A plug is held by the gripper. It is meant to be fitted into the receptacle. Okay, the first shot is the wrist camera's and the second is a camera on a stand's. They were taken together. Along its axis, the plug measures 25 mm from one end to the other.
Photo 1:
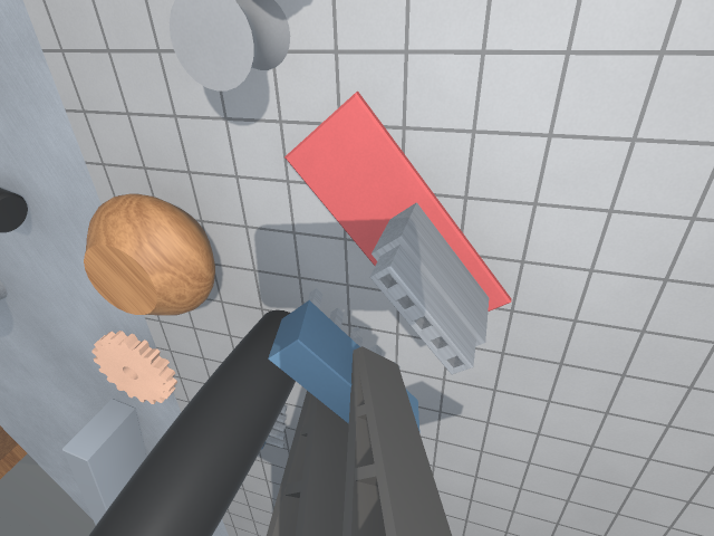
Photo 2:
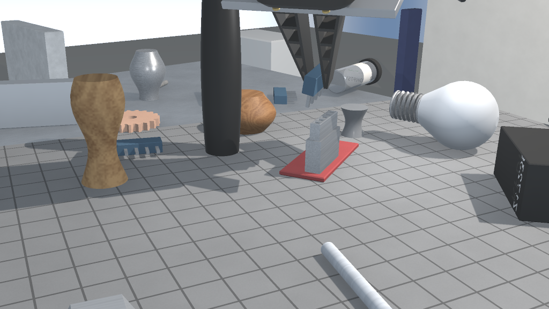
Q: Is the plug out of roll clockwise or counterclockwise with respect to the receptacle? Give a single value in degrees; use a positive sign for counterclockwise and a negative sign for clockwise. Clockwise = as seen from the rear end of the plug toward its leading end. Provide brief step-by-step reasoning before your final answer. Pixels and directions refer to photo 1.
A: Across its leading end, its midline runs from (313, 290) to (396, 368)
Matched to the receptacle, that would run from (313, 290) to (396, 368)
So it's rolled about 0°
Answer: 0
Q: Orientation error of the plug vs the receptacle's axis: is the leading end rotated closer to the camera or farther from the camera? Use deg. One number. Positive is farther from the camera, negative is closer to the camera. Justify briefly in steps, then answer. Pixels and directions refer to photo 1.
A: If it were straight, the plug would be seen about 45° from end-on
It's seen about 41° from end-on
Its rear end leans 45 - 41 = 4° closer to the camera, so its leading end points farther from the camera
Answer: 4
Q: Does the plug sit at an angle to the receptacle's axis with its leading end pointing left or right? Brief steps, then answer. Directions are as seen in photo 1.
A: Leading end at (357, 331)
20 mm back along its center line: (350, 388)
If it were straight, that would be at (331, 386)
The difference has a component of 18.7 px right
At about 4.32 px/mm, that's 18.7 / 4.32 = 4.3 mm
Its rear end leans asin(4.3 / 20) = 12° that way, so its leading end points left
Answer: Left
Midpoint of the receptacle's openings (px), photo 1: (422, 324)
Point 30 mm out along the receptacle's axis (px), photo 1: (399, 409)
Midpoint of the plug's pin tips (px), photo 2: (315, 99)
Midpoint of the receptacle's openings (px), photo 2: (324, 116)
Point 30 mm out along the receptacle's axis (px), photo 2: (326, 76)
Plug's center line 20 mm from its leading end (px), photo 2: (319, 74)
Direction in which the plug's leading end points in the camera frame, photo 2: [-0.13, 0.85, 0.51]
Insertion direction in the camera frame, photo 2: [-0.02, 0.94, 0.33]
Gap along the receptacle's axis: 9.3 mm
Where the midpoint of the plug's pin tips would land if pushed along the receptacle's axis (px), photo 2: (314, 111)
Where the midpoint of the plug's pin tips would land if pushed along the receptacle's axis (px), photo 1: (366, 310)
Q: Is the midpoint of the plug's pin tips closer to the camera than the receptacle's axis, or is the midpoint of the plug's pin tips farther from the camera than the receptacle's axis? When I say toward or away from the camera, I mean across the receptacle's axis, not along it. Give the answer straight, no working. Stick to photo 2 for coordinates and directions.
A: Farther
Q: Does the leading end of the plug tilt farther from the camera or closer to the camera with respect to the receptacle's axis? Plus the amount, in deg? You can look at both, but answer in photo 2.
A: Farther, 11°
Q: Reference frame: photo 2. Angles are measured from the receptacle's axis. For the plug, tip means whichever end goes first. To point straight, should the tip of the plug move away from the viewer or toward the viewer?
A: toward
